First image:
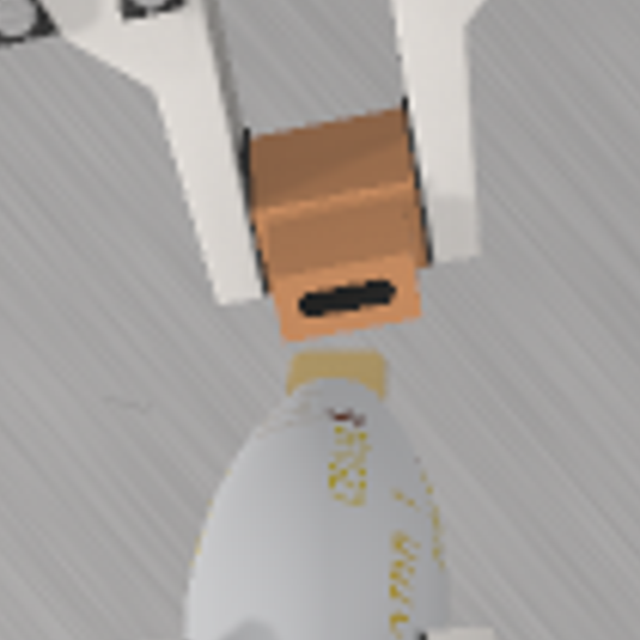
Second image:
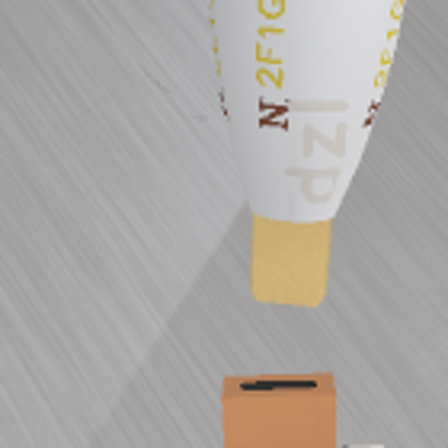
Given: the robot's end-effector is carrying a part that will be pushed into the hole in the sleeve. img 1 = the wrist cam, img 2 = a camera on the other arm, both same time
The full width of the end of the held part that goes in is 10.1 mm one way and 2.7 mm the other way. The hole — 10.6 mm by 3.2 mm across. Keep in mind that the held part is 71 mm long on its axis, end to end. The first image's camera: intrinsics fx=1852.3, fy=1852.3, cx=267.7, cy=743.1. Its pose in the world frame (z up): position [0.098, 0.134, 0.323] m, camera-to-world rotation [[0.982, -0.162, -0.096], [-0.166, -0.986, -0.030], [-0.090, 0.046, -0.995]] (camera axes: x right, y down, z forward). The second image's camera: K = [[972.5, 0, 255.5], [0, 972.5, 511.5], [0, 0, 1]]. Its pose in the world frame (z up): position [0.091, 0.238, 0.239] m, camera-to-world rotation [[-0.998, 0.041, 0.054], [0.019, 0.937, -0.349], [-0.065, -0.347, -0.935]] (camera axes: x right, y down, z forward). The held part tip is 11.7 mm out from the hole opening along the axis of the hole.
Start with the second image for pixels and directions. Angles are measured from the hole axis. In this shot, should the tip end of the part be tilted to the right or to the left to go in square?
It should be tilted to the right.
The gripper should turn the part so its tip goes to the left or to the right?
So the tip goes to the right.
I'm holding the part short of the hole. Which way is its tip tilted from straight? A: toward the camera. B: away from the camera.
B
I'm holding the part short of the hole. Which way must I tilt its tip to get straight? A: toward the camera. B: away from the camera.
A
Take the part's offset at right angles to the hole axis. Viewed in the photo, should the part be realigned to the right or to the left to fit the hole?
Left
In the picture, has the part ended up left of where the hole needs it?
No
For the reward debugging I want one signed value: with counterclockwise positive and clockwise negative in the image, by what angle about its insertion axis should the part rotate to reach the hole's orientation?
9°
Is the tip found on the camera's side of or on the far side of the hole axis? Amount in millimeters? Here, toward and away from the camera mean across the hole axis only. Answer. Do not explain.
0.2 mm to the far side
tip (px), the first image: (338, 359)
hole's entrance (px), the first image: (346, 298)
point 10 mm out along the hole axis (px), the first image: (351, 346)
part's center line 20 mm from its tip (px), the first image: (329, 462)
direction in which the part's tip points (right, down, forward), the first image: [0.07, -0.65, 0.75]
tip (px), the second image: (286, 301)
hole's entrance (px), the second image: (278, 385)
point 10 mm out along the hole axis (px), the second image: (276, 314)
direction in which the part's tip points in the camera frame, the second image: [-0.04, 0.85, 0.53]
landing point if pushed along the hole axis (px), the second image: (288, 384)
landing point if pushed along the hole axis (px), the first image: (334, 302)
